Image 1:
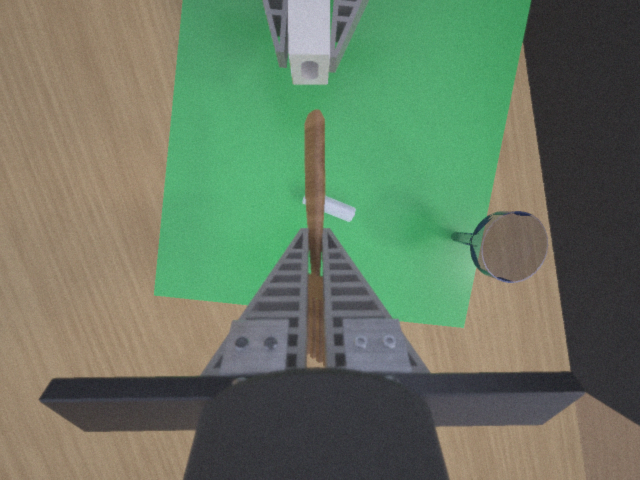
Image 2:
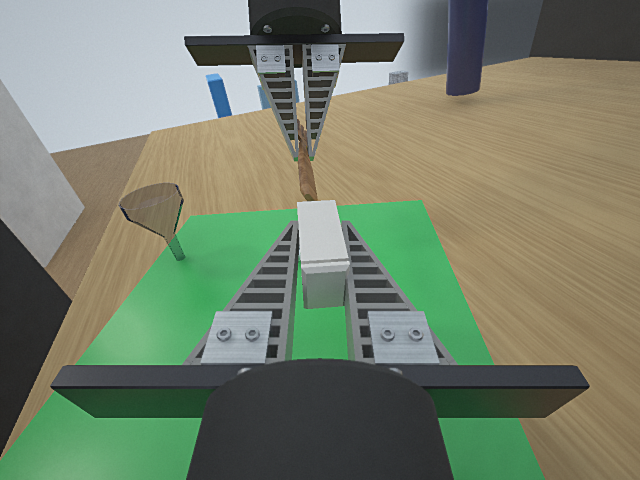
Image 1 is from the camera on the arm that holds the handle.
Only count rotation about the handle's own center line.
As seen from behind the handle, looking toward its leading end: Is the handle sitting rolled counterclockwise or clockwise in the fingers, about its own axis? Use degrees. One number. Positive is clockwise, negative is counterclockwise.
32
